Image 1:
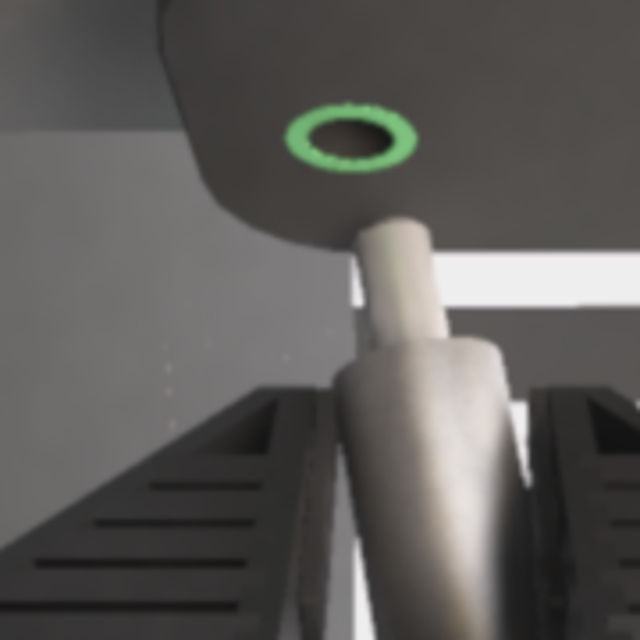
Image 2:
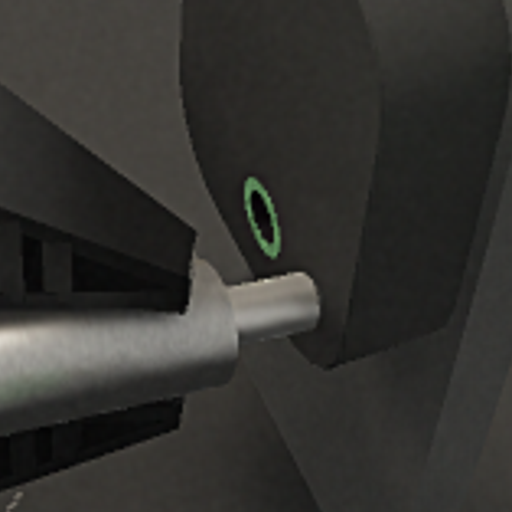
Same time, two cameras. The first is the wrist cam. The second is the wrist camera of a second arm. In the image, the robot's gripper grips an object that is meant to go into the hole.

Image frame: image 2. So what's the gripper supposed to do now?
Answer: Swing the object's tail end 5.6 degrees toward the bottom of the picture and 8.6 degrees further from the camera, pivoting on its tip. Move the object 0.0090 m toward the top of the picture and 0.0084 m further from the camera. Then guide it straight in.
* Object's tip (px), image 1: (388, 229)
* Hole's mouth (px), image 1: (351, 139)
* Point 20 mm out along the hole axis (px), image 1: (346, 438)
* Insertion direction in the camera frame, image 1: [0.01, -0.95, 0.31]
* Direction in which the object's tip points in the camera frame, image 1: [-0.17, -0.94, 0.31]
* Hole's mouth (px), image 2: (262, 217)
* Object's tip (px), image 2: (312, 299)
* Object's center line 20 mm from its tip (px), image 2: (118, 341)
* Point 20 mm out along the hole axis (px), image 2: (73, 276)
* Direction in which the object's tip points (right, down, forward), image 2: [0.92, -0.14, 0.38]
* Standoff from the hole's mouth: 0.0005 m
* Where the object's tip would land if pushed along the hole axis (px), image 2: (316, 297)
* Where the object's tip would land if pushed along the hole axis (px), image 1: (388, 223)
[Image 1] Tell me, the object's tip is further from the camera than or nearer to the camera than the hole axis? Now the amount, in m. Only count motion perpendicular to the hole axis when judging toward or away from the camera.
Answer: Further, 0.0120 m
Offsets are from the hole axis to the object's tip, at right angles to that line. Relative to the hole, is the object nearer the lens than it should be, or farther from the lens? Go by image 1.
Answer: Farther
